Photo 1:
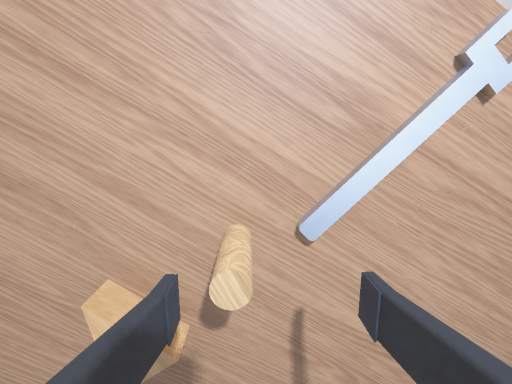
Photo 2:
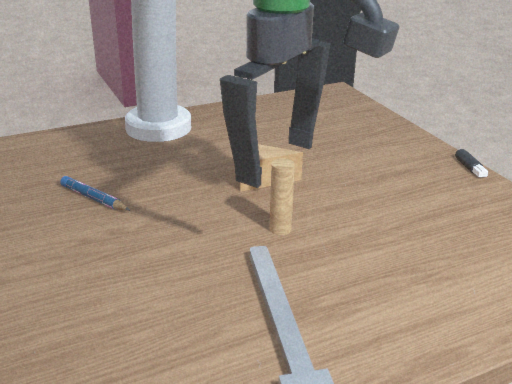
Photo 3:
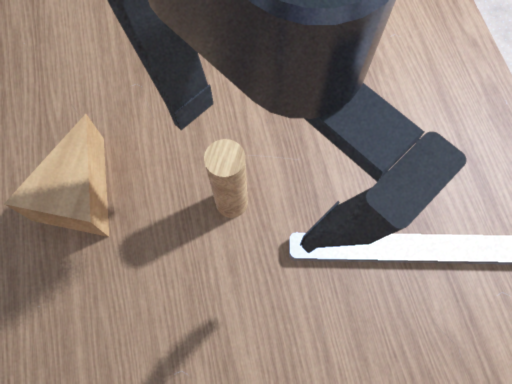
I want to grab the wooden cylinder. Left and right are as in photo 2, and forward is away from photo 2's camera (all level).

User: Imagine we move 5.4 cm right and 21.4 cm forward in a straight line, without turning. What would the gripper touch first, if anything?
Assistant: Nothing
